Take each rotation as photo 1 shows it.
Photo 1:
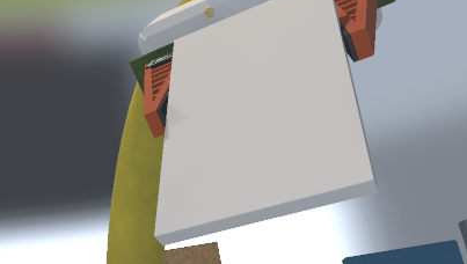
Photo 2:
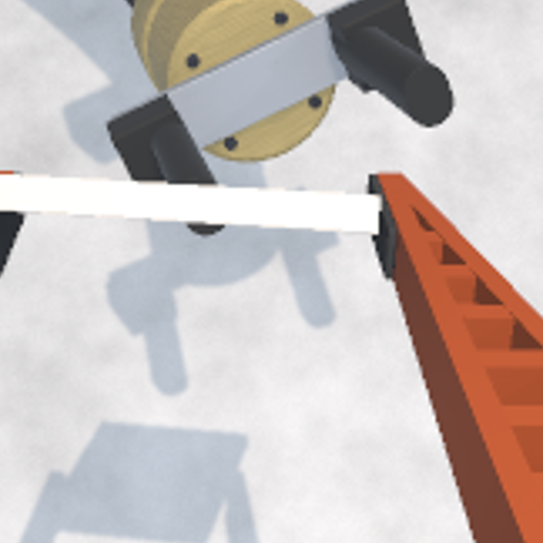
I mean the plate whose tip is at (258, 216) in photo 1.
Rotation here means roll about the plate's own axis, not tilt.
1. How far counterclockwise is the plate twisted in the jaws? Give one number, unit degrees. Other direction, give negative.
3

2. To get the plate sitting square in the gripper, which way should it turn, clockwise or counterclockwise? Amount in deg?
Clockwise, 3 degrees

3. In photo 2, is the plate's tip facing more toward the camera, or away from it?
Away

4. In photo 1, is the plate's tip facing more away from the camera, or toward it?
Toward
